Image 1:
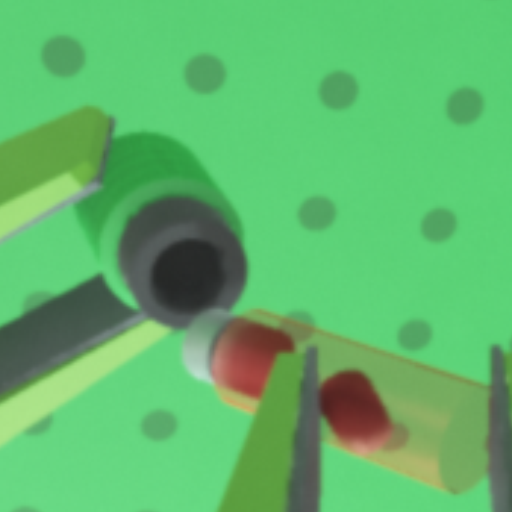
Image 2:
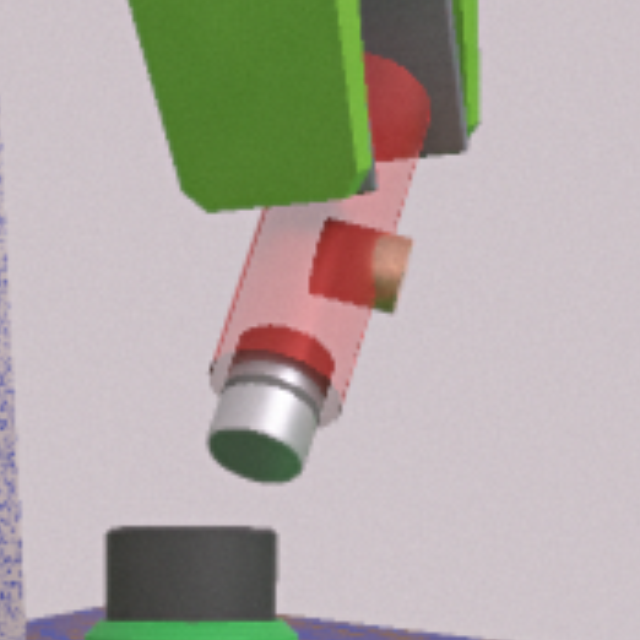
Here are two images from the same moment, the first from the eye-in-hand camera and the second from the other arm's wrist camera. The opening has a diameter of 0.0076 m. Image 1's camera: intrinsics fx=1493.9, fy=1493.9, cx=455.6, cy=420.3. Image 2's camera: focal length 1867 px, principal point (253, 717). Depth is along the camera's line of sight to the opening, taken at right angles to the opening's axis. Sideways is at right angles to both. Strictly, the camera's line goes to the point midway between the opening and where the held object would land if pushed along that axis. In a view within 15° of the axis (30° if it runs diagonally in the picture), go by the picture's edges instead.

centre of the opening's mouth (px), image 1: (190, 276)
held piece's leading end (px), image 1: (207, 342)
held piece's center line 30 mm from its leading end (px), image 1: (457, 434)
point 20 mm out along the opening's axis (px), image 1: (243, 363)
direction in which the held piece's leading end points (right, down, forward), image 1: [-0.80, -0.29, 0.52]
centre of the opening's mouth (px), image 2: (191, 527)
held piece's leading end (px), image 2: (254, 456)
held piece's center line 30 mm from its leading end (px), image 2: (361, 118)
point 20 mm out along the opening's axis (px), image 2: (190, 233)
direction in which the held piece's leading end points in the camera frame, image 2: [-0.26, 0.89, -0.38]
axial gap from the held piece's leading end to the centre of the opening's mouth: 4.8 mm
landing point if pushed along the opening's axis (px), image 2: (254, 527)
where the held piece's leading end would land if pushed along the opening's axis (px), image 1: (195, 322)

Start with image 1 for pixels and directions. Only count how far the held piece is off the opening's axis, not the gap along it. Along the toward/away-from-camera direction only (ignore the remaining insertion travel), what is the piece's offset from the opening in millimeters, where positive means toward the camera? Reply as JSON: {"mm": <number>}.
{"mm": -4.6}

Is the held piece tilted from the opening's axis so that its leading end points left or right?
left

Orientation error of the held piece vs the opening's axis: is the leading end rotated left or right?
left

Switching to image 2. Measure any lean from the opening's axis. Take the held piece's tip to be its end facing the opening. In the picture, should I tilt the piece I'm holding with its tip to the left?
No

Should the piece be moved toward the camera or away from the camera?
away from the camera

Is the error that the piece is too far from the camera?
No
